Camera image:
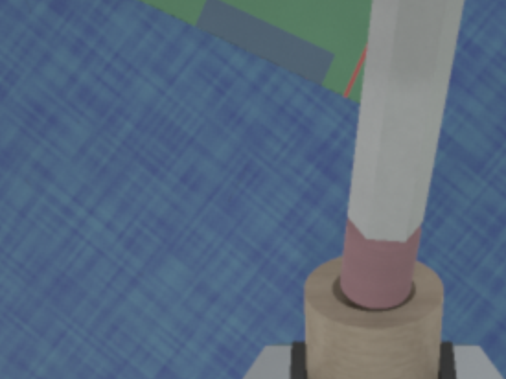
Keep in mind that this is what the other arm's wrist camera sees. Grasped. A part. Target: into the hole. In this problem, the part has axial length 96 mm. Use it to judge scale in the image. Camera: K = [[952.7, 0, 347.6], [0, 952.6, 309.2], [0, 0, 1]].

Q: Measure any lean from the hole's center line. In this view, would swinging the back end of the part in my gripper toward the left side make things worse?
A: No

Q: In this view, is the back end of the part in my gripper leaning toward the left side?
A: No

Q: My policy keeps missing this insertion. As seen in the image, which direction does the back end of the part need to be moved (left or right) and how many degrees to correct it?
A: Left, 6 degrees

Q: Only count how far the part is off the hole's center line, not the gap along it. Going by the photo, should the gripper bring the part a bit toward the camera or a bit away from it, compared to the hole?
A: A bit away from the camera, 1.5 mm.

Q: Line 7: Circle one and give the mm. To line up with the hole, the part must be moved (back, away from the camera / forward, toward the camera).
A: Back, away from the camera, 1.5 mm

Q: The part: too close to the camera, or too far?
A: Too close

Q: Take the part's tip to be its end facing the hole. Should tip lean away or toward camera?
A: toward
